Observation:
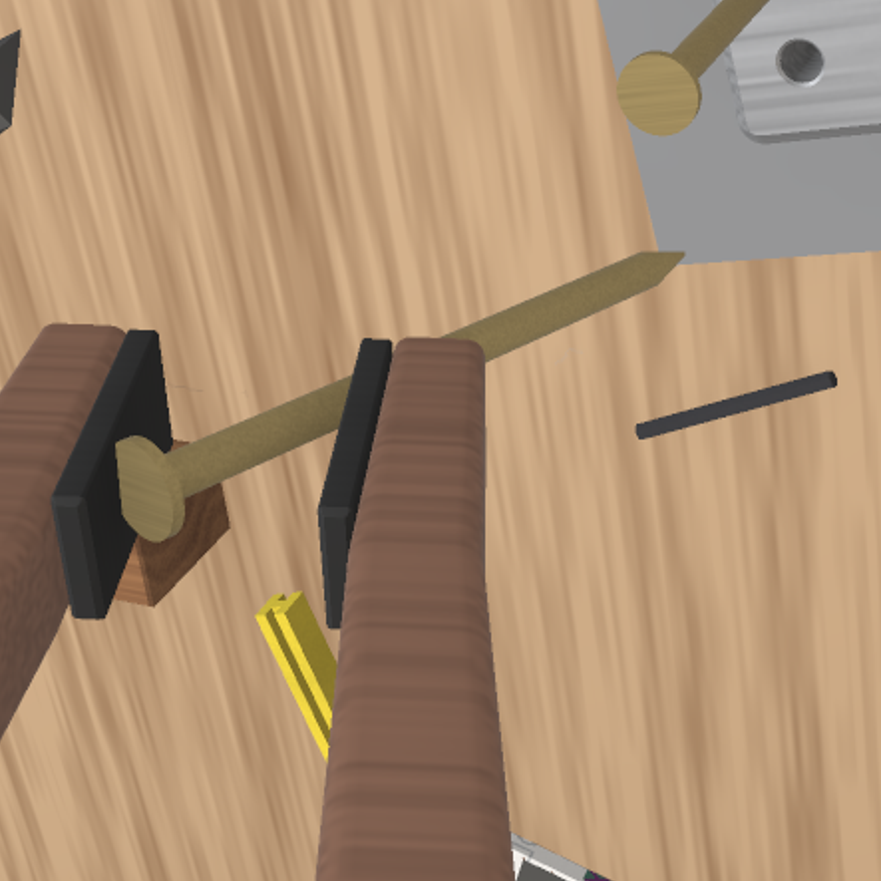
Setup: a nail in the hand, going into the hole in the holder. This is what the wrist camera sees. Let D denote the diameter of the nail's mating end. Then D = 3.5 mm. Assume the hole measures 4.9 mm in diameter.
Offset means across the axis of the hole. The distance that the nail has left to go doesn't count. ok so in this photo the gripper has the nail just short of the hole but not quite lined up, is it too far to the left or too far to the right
too far to the left
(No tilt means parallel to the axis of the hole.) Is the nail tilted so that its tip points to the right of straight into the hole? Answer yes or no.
yes
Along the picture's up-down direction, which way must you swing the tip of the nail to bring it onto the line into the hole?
Upward
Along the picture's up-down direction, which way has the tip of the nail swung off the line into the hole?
Downward
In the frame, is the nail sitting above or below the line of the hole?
Below
